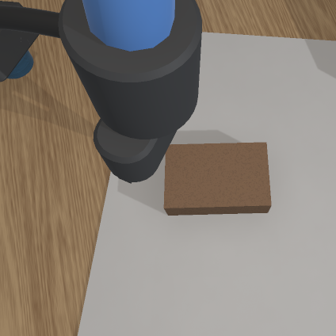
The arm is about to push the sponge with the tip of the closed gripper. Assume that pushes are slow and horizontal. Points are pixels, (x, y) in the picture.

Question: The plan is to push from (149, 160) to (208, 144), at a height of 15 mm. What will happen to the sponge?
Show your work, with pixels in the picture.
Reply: In the picture, it goes mostly right.
The center of mass is at (217, 179).
The push's line passes above the center of mass.
Pushing right, above the center of mass, turns it clockwise.
Answer: It slides, and turns clockwise by about 35° (seen from above).
